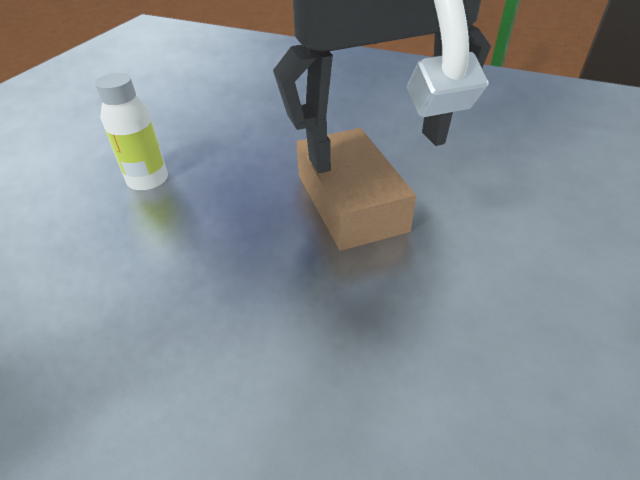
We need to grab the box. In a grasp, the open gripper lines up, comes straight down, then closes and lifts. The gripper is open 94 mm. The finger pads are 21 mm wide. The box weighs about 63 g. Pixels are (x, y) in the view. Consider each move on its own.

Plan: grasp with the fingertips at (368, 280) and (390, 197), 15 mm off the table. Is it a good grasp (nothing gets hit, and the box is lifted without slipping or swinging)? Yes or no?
No

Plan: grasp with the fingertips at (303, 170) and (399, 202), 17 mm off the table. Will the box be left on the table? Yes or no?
Yes

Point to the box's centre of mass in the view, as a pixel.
(351, 184)

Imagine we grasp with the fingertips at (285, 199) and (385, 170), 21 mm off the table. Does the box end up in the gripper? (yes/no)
yes

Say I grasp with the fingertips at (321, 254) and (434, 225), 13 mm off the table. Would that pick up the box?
No.

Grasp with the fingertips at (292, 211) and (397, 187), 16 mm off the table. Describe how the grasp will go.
It's held firmly, and lifts cleanly.

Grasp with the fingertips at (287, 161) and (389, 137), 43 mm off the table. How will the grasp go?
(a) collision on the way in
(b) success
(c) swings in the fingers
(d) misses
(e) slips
d

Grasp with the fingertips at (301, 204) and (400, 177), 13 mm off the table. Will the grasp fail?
No.

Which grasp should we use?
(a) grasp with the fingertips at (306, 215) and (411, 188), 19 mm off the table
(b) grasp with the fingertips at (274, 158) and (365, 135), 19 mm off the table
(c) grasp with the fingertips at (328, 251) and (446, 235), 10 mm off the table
(a)
